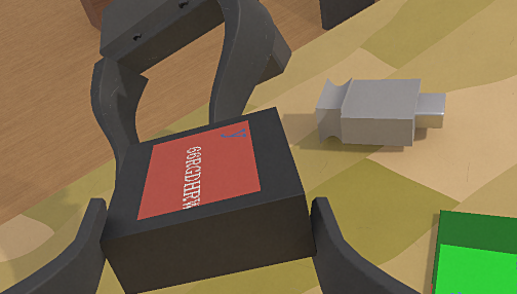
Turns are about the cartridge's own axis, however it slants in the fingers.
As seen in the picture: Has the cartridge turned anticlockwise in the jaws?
Yes
